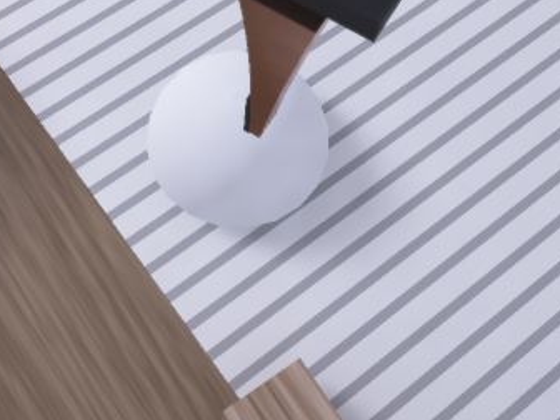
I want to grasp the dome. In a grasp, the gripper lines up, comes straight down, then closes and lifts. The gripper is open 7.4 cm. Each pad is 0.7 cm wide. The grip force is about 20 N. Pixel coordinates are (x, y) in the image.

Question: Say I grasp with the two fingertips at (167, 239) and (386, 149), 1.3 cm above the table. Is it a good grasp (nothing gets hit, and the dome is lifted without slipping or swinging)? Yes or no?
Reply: No
